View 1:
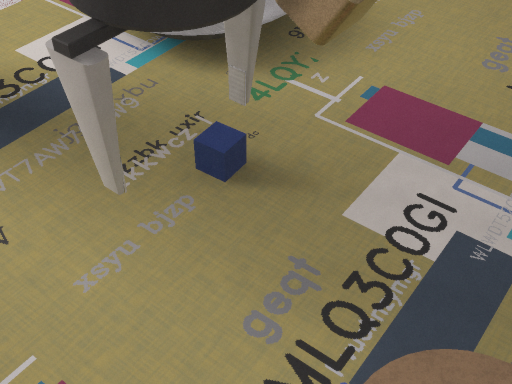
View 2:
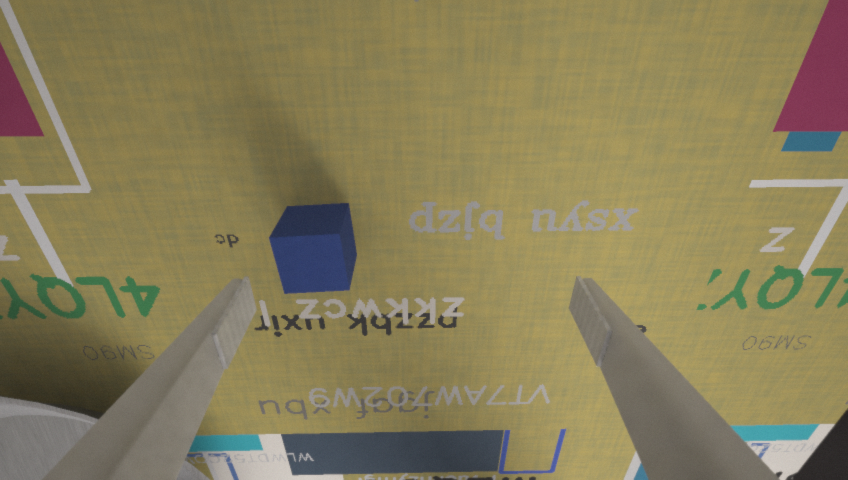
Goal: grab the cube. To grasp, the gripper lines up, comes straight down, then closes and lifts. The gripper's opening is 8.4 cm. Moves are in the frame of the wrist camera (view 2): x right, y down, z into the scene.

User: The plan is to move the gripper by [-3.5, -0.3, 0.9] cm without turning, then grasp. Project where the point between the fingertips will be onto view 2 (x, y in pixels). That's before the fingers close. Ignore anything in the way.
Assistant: [291, 277]

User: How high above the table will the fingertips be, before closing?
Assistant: 2.8 cm

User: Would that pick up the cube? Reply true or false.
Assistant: false

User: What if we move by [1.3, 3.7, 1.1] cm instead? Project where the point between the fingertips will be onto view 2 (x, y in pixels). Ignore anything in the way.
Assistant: [461, 416]

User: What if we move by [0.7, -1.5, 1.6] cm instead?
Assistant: [436, 234]

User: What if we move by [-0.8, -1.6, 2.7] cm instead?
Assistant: [390, 234]

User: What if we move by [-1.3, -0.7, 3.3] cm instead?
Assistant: [378, 260]

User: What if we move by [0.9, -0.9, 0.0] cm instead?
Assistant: [447, 258]
